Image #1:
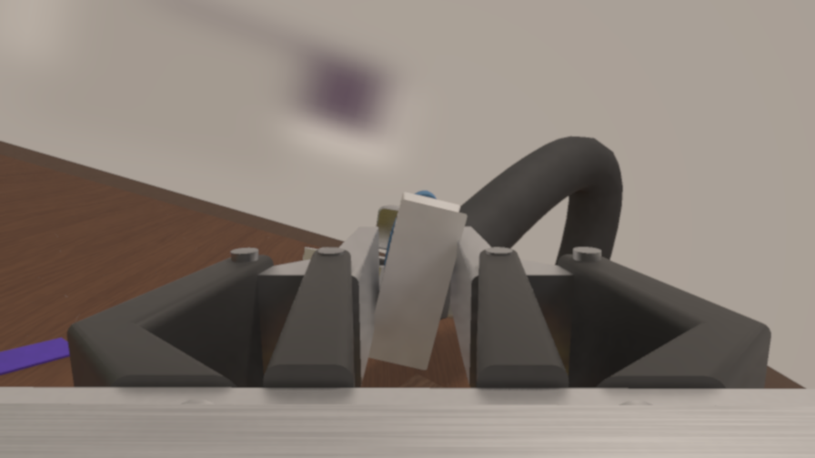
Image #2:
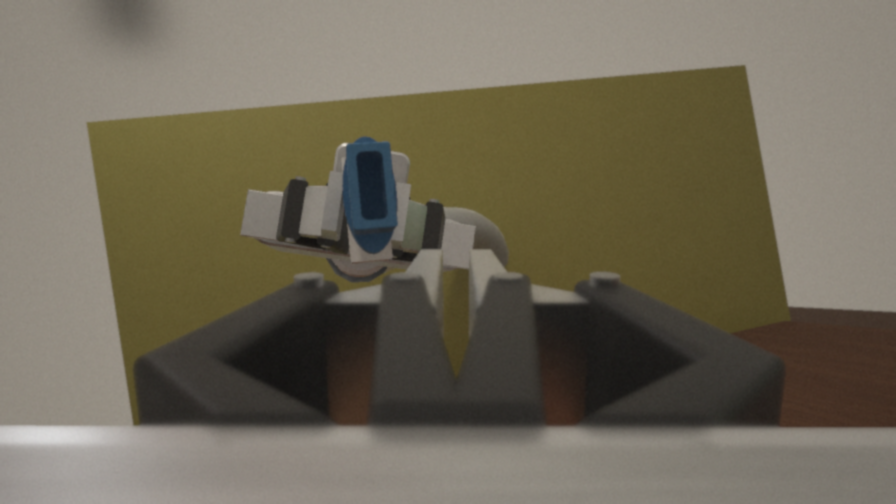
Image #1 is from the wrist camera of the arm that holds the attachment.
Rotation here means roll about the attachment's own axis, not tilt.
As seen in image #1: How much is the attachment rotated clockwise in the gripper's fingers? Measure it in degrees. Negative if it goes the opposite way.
14
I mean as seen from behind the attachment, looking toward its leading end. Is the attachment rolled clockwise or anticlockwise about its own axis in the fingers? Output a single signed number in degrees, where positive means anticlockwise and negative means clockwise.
-14
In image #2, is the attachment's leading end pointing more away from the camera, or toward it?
toward
